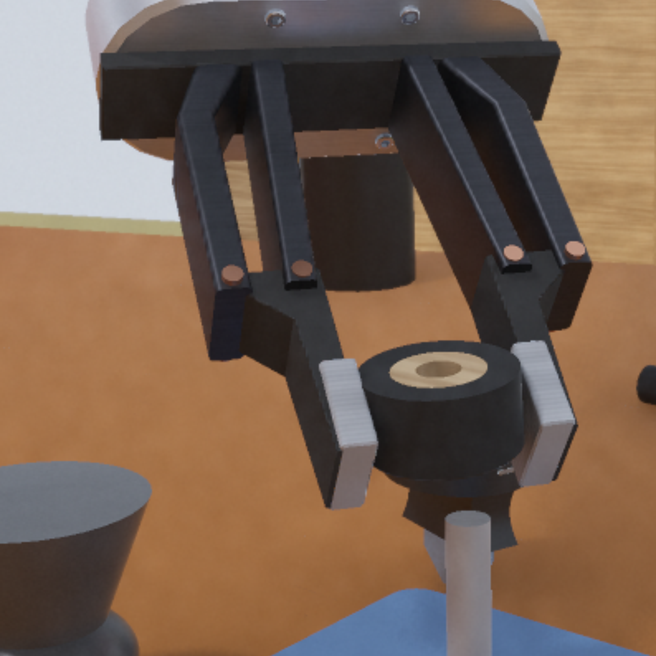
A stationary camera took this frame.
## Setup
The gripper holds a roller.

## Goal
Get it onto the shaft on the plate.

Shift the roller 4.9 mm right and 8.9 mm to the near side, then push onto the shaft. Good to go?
Not yet. Swing the roller's top 3° right and 6° to the far side, pivoting on its leading end. Then make that move, and slide it straight on.

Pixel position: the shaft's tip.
(467, 518)

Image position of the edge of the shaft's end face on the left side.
(445, 518)

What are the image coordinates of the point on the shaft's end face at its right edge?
(490, 518)

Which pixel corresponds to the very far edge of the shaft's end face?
(467, 510)

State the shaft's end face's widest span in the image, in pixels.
46 px

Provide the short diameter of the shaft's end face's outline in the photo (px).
16 px

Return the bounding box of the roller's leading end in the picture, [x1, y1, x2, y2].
[362, 415, 524, 482]

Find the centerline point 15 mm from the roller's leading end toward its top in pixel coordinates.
(439, 381)

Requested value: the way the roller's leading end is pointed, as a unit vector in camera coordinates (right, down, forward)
[0.06, 0.95, 0.30]

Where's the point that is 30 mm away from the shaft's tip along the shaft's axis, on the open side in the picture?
(466, 378)

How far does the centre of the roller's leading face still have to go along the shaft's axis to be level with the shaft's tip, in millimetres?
12.5 mm

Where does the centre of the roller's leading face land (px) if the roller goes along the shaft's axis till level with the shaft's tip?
(444, 503)

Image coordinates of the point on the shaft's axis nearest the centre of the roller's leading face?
(467, 460)

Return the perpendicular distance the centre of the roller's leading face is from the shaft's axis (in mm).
10.2 mm
